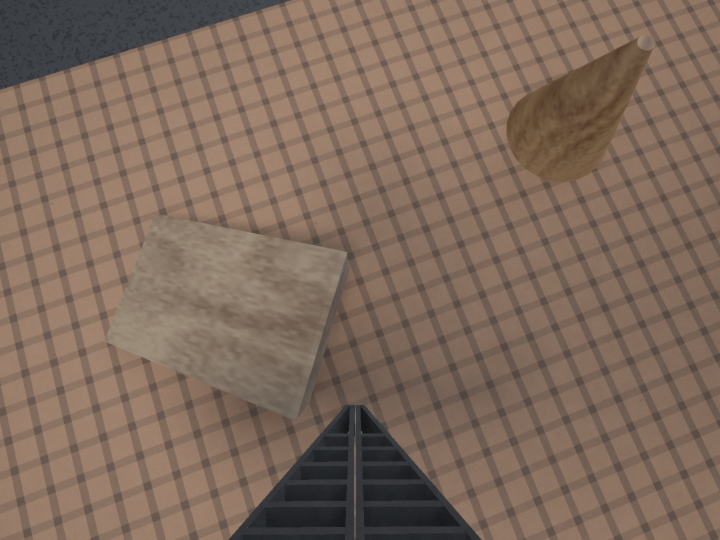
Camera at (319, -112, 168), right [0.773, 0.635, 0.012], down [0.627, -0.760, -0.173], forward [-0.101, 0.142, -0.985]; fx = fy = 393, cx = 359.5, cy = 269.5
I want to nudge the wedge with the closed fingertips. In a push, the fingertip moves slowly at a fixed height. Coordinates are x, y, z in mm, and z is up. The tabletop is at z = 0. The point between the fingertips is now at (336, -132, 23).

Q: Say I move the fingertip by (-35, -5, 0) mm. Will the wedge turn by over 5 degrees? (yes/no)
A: yes
